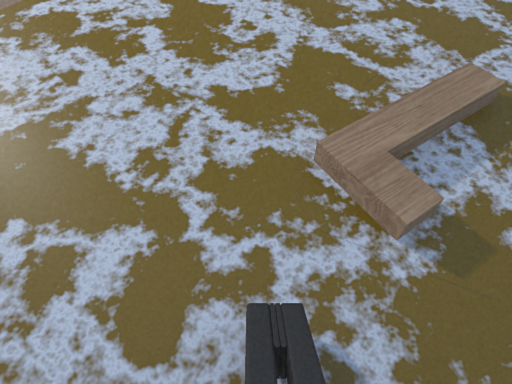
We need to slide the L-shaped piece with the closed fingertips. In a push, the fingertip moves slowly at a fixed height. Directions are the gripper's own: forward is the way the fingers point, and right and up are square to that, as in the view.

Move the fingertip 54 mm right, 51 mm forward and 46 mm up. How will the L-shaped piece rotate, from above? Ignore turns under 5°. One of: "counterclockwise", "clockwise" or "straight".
straight

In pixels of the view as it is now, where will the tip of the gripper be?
(369, 187)

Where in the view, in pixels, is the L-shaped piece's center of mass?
(410, 133)

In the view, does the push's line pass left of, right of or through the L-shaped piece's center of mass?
Through it

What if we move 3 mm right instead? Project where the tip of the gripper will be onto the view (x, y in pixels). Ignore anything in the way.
(282, 317)
